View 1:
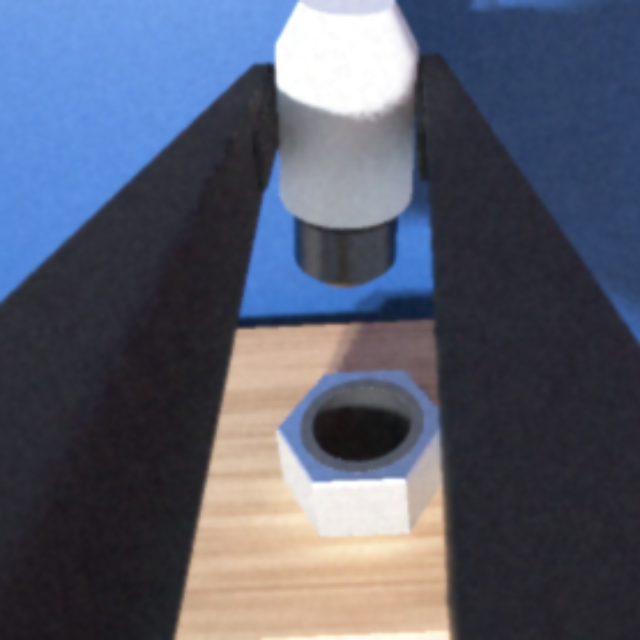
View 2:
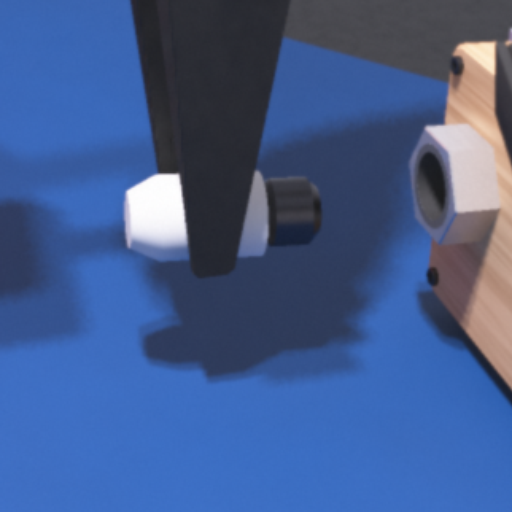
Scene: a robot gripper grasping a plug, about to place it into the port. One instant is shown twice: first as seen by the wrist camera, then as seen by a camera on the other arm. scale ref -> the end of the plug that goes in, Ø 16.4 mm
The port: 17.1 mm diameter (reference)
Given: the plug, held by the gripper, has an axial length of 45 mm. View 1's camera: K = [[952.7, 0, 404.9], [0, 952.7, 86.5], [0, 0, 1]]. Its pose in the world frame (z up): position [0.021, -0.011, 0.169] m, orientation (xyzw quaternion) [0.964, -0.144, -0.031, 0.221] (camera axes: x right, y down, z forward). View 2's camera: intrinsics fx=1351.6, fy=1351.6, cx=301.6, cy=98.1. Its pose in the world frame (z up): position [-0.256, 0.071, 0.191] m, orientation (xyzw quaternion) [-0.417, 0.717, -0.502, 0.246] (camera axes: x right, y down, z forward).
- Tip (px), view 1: (345, 265)
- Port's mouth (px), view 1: (361, 423)
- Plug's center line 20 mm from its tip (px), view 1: (346, 157)
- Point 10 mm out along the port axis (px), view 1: (357, 378)
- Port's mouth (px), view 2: (431, 185)
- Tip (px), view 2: (315, 210)
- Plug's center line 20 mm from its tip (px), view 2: (234, 214)
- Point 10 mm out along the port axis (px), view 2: (394, 189)
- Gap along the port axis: 30 mm
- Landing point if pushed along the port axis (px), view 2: (430, 199)
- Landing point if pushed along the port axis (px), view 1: (360, 407)
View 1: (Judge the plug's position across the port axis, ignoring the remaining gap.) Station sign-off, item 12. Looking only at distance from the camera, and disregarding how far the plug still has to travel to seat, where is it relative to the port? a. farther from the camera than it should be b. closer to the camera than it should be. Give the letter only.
a
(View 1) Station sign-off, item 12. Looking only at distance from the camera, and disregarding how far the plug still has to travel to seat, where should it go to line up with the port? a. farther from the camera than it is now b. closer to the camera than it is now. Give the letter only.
b
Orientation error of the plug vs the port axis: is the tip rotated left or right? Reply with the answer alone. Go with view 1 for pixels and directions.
Left
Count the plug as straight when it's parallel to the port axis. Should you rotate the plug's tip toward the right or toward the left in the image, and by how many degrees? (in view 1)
Toward the right, 5°
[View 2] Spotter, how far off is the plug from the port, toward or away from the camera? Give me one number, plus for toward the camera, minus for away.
-1 mm
